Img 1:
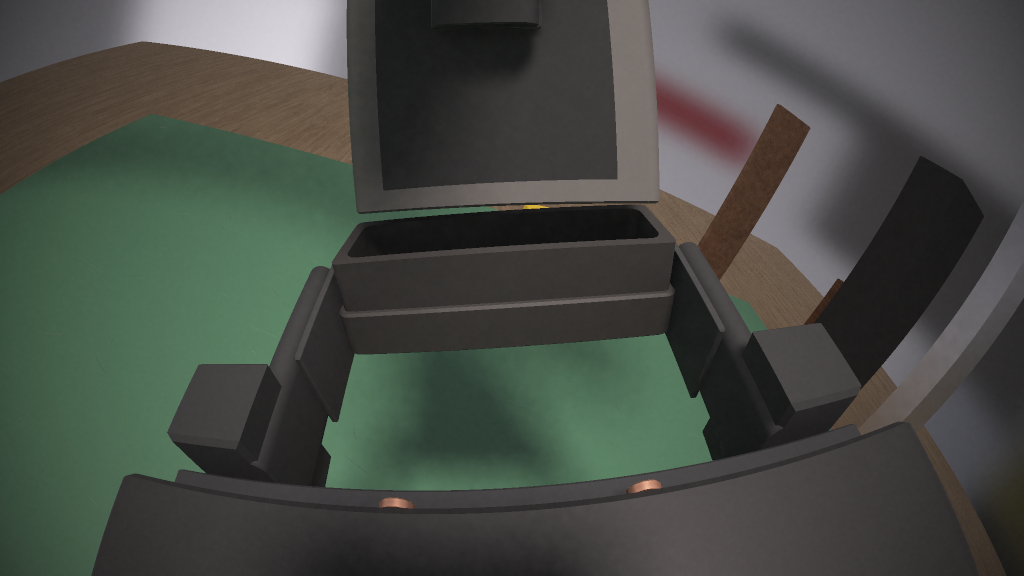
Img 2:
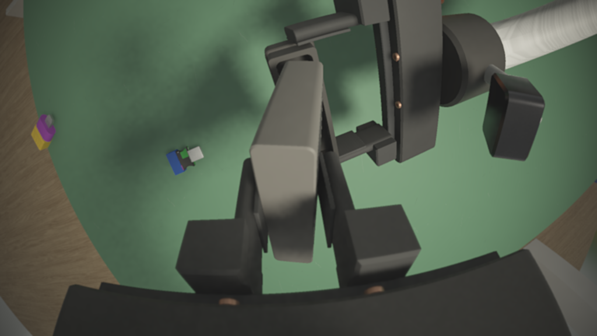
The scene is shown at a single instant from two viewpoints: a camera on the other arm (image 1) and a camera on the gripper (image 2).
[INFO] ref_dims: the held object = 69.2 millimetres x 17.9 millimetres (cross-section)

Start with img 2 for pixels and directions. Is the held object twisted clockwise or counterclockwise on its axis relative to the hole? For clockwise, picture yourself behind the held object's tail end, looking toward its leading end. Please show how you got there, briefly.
Across its leading end, its midline runs from [289, 121] to [320, 122]
Matched to the hole, that would run from [289, 124] to [320, 119]
So it's rolled about 13° clockwise
Answer: Clockwise
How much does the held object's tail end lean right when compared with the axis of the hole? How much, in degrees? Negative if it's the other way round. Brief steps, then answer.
Leading end at [304, 122]
50 mm back along its center line: [293, 195]
If it were straight, that would be at [326, 190]
The difference has a component of 33.3 px left
At about 2.61 px/mm, that's 33.3 / 2.61 = 12.8 mm
Its tail end leans asin(12.8 / 50) = 15° that way, so its leading end points right
Answer: -15
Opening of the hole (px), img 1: [502, 228]
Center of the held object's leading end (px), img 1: [503, 202]
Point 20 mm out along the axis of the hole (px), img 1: [496, 142]
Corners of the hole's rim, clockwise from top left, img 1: [365, 225], [637, 207], [662, 237], [344, 258]
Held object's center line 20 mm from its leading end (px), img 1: [498, 116]
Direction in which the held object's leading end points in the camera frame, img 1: [0.05, 0.96, 0.28]
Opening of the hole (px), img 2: [309, 116]
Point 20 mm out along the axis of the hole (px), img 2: [316, 136]
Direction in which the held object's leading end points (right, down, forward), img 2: [0.11, -0.70, 0.71]
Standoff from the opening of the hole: 5.2 mm
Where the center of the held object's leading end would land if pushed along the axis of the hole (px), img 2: [303, 117]
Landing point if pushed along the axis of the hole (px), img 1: [504, 223]
